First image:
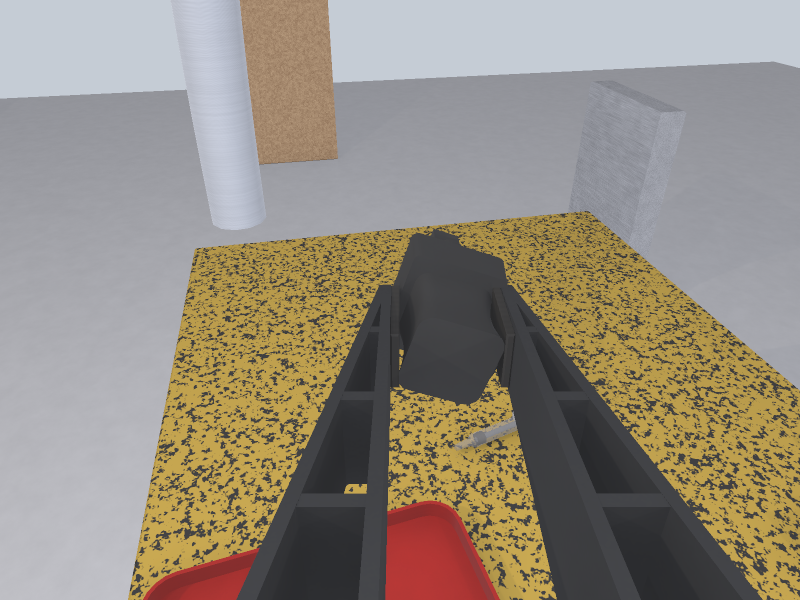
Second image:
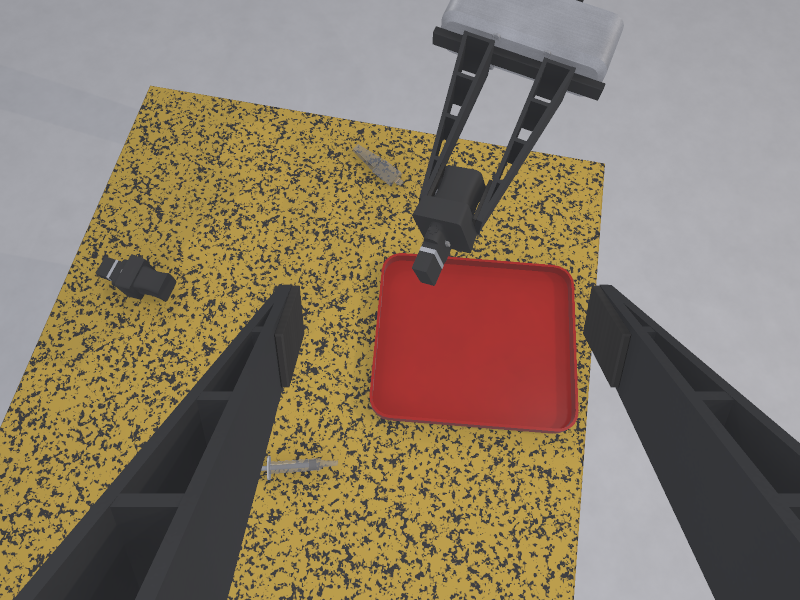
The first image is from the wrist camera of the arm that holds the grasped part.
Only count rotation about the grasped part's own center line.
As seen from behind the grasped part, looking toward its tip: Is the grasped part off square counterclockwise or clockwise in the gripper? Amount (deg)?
18° clockwise
